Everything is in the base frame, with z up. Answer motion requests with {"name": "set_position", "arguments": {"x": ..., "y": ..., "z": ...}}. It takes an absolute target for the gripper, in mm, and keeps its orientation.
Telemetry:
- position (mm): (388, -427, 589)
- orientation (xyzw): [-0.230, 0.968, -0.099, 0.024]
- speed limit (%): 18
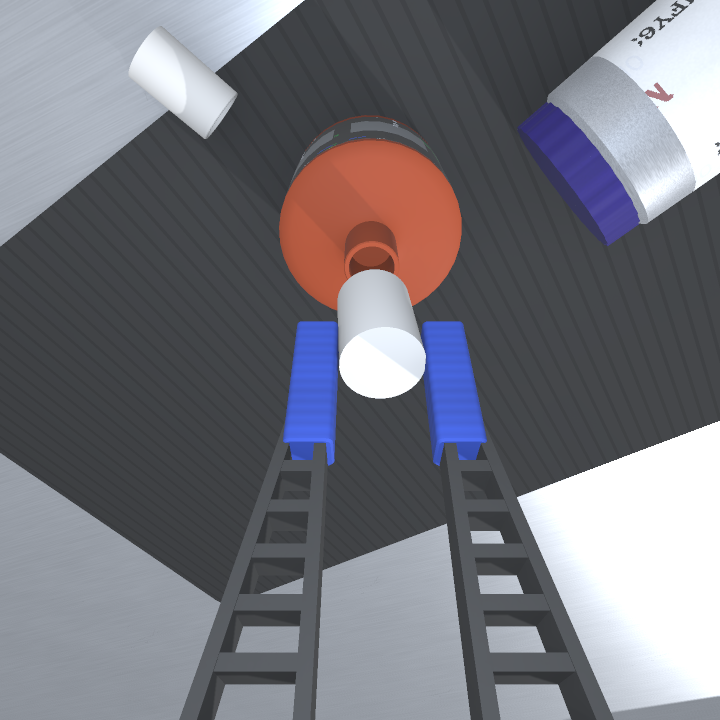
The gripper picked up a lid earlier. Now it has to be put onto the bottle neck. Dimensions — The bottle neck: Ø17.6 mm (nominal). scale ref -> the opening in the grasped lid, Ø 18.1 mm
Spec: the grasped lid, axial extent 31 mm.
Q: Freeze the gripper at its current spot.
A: {"name": "set_position", "arguments": {"x": 388, "y": -427, "z": 589}}
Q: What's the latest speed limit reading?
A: 18%
